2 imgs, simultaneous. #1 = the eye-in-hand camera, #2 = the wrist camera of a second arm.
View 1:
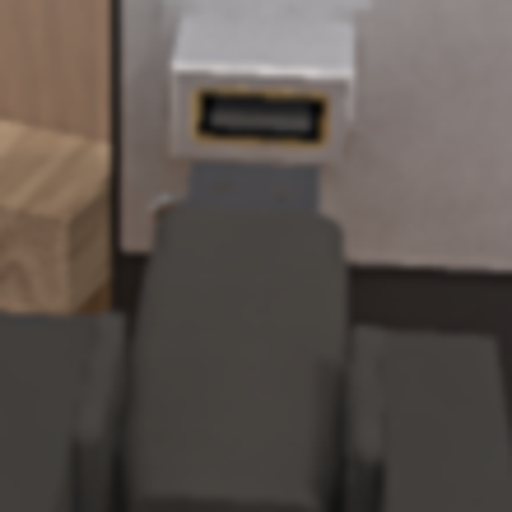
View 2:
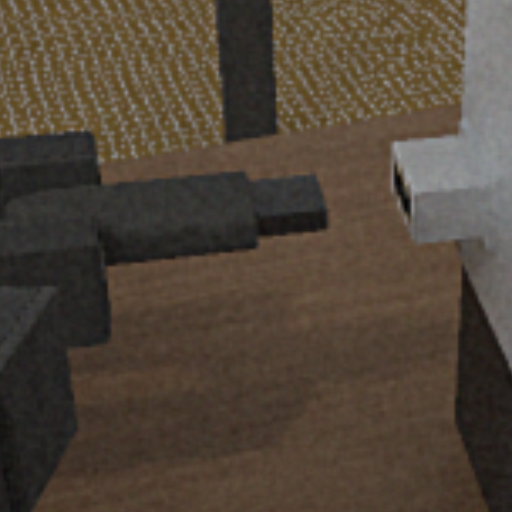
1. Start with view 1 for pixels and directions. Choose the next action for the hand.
It's lined up and straight, so push it straight in.
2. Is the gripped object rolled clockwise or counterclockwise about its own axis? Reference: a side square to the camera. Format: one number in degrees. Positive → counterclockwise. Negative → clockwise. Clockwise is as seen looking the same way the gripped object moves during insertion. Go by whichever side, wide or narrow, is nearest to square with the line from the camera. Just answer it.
2.2
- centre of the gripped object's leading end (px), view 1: (254, 183)
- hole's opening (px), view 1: (260, 117)
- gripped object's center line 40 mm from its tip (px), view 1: (233, 436)
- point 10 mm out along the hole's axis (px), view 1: (256, 162)
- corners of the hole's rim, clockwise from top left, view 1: (197, 90), (325, 97), (322, 144), (196, 137)
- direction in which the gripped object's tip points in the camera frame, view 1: [0.05, -0.46, 0.89]
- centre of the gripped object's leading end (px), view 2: (322, 201)
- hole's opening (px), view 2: (402, 192)
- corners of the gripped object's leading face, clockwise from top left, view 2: (316, 172), (328, 208), (328, 231), (317, 194)
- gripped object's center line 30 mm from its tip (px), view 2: (143, 220)
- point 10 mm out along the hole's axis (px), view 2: (346, 198)
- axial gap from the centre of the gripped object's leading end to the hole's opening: 14.1 mm
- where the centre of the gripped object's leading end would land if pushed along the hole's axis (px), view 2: (402, 193)
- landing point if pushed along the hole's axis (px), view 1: (260, 118)
